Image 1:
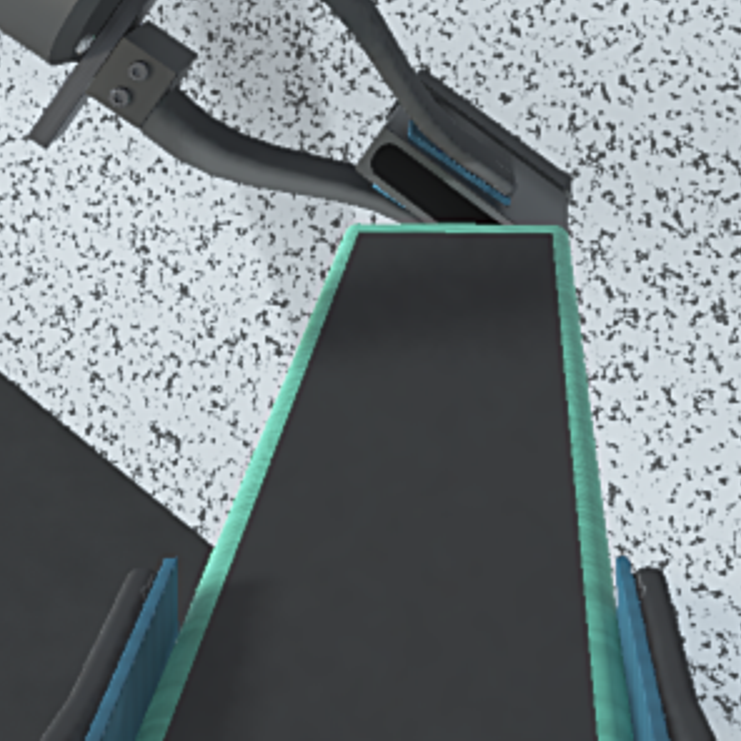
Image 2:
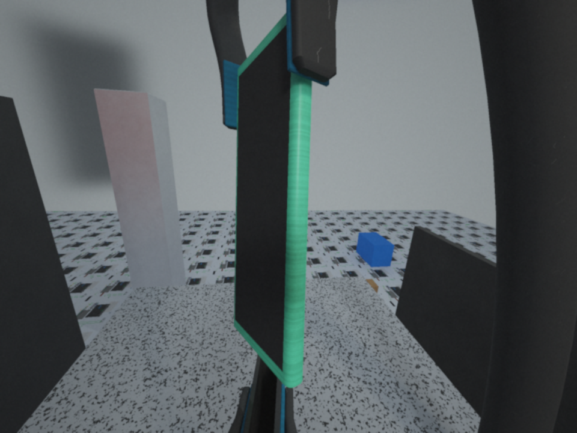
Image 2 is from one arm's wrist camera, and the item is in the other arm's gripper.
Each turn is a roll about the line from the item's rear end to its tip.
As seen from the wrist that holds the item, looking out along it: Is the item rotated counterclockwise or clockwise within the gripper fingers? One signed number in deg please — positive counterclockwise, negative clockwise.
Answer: 0

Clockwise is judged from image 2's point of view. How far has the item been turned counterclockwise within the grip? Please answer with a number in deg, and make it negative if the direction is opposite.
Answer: 0

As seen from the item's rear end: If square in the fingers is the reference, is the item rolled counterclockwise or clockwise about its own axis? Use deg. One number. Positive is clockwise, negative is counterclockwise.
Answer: 0
